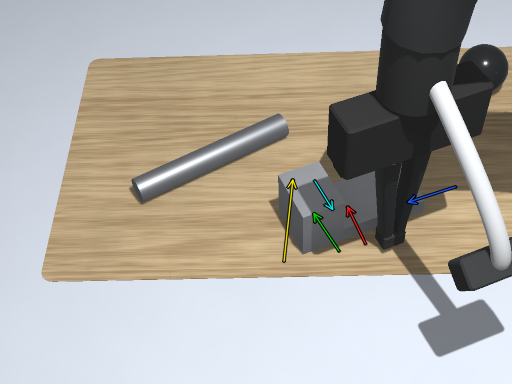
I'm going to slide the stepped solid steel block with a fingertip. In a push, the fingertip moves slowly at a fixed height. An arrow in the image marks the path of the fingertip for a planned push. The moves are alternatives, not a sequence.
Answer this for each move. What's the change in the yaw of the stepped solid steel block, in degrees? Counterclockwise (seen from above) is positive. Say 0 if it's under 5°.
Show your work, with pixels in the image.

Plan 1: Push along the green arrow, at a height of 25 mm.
Center of mass: (334, 204)
Path: (339, 251) to (313, 213)
Looking along the push, its line passes 24 mm left of the center of mass.
Pushing on the left turns it clockwise.
Answer: -20

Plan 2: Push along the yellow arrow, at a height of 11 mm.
Center of mass: (334, 204)
Path: (284, 261) to (292, 179)
Looking along the push, its line passes 41 mm left of the center of mass.
Pushing on the left turns it clockwise.
Answer: -22
